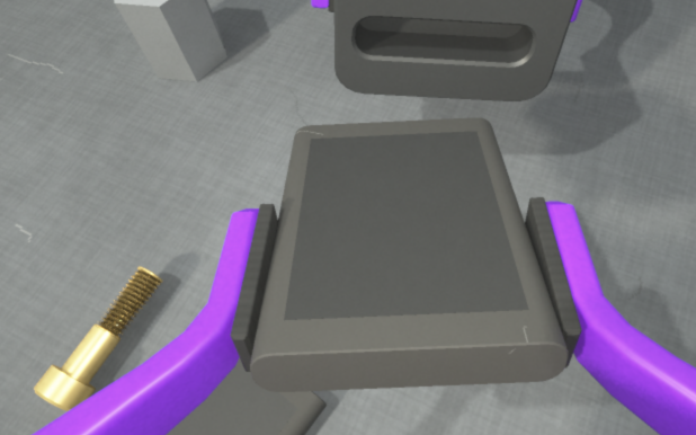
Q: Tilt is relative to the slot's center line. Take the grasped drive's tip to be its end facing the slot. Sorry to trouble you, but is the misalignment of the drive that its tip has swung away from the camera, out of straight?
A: Yes

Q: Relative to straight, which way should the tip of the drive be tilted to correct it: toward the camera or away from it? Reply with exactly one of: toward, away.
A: toward

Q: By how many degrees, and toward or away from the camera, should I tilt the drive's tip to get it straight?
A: 9 degrees, toward the camera.

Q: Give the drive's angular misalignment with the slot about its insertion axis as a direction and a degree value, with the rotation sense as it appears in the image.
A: anticlockwise 6 deg

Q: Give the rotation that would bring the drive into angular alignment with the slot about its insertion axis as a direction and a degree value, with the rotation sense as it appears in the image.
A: clockwise 6 deg

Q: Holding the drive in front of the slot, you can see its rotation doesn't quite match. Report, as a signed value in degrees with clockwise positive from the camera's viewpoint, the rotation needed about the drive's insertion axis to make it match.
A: +6 degrees

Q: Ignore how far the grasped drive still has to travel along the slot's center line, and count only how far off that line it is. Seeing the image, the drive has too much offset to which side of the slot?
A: The left

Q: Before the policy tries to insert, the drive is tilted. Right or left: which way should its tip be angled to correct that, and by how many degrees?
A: Right, 3 degrees

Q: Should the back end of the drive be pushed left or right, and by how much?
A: Left, 3°

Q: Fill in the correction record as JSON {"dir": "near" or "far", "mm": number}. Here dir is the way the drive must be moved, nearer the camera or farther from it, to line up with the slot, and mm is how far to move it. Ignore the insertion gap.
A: {"dir": "near", "mm": 1.7}

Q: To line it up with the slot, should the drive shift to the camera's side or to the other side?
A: the camera's side
